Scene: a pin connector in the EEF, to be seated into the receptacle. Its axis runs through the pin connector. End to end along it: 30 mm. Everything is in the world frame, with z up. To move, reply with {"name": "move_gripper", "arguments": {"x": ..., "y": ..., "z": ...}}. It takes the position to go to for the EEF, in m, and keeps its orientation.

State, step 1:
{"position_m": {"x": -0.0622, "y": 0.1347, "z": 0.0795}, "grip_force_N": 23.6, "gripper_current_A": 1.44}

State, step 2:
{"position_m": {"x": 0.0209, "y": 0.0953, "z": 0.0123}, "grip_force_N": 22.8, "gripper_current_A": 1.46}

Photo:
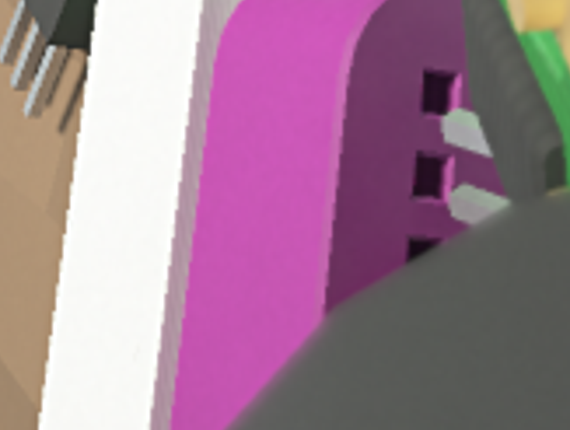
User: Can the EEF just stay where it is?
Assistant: {"name": "move_gripper", "arguments": {"x": 0.0209, "y": 0.0953, "z": 0.0123}}
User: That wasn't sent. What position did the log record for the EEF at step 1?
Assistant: {"x": -0.0622, "y": 0.1347, "z": 0.0795}
